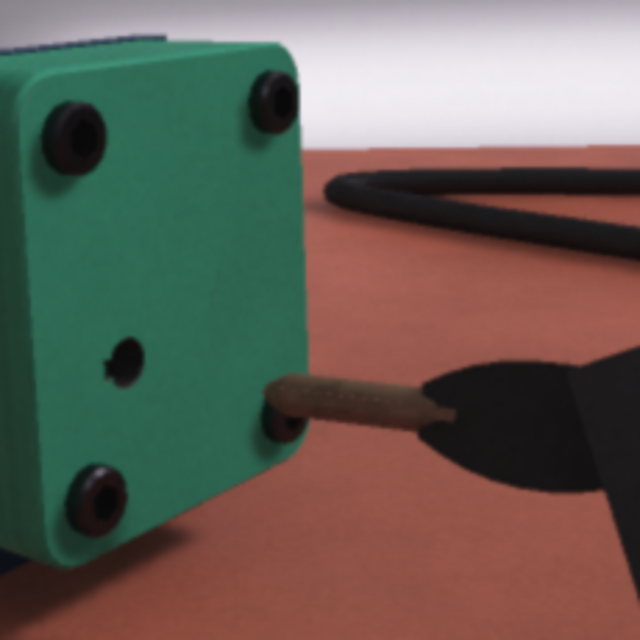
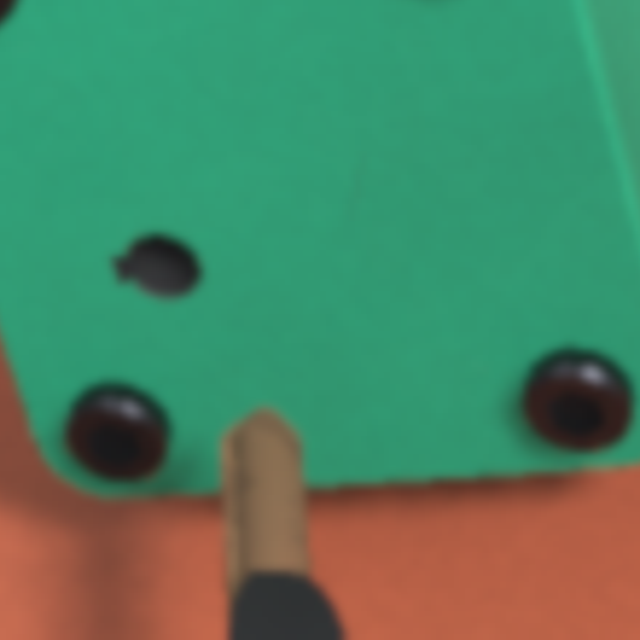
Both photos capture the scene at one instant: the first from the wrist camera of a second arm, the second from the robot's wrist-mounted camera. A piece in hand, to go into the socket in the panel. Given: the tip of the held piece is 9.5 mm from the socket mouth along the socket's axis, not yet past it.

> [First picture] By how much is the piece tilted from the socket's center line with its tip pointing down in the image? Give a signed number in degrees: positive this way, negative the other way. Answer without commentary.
5
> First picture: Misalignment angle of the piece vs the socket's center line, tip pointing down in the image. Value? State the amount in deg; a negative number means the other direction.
5
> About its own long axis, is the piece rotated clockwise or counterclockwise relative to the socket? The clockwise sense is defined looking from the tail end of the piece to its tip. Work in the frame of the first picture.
clockwise
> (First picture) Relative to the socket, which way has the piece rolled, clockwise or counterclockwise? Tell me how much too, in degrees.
clockwise, 17 deg
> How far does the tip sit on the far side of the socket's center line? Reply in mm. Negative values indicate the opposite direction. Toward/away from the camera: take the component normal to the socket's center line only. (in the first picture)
7.2
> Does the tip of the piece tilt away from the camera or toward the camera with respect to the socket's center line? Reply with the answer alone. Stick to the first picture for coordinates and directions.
toward
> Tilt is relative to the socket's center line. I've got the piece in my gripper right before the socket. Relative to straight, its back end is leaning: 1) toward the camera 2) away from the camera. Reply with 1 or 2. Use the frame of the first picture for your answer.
2
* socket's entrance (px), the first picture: (127, 363)
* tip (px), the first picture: (268, 391)
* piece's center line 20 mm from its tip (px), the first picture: (508, 420)
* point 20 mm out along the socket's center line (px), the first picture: (324, 405)
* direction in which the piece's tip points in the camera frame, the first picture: [-0.88, -0.03, 0.48]
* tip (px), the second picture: (264, 420)
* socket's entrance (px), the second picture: (162, 266)
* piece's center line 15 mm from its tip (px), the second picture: (277, 630)
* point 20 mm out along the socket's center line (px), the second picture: (81, 534)
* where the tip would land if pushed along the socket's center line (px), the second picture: (295, 297)
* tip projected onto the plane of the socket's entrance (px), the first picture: (181, 373)
